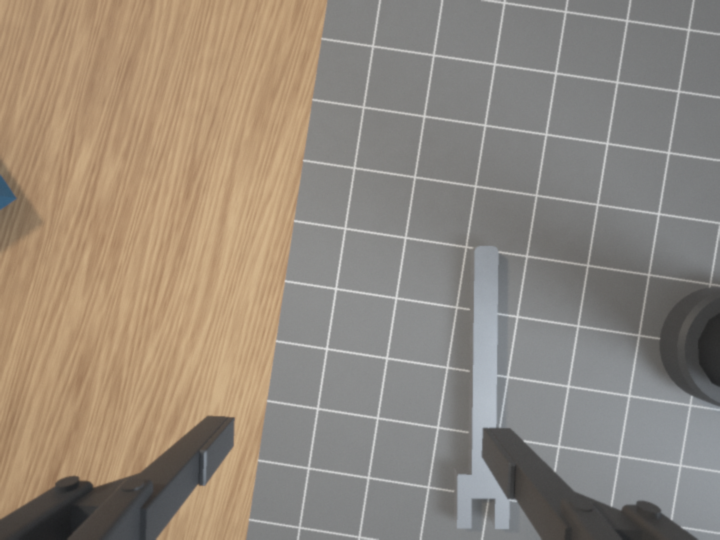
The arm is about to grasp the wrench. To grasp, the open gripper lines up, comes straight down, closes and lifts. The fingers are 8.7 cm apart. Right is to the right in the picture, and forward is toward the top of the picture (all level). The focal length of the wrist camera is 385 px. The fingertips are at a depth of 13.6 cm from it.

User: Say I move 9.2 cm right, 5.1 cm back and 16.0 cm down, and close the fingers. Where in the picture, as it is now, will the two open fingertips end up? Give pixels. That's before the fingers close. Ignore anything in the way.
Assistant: (423, 408) and (537, 413)

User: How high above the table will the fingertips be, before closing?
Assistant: 0.7 cm

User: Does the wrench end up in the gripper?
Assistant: Yes

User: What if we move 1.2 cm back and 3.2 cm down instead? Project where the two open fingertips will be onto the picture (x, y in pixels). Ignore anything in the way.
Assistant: (259, 428) and (459, 436)

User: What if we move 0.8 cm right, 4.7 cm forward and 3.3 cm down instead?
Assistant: (277, 292) and (477, 300)
